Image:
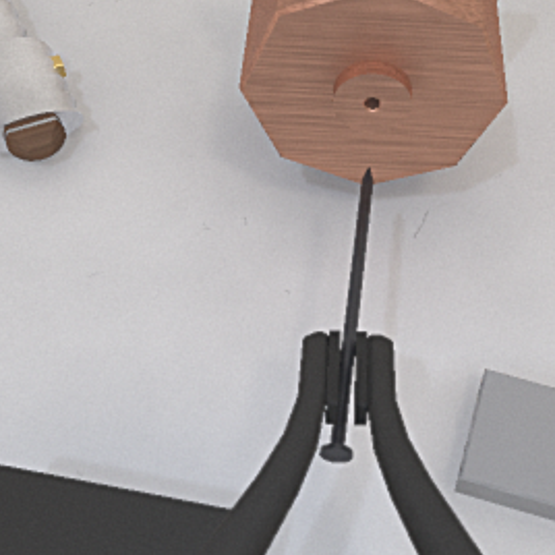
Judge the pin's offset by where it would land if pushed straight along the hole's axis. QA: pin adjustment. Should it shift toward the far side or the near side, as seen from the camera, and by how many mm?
Near side, 8.8 mm
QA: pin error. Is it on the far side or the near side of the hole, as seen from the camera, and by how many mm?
Far side, 8.8 mm
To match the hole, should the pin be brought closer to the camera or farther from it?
Closer
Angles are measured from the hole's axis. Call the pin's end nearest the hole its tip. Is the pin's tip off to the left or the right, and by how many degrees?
The right, 4.0°
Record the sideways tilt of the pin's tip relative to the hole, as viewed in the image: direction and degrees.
Right, 4.0°
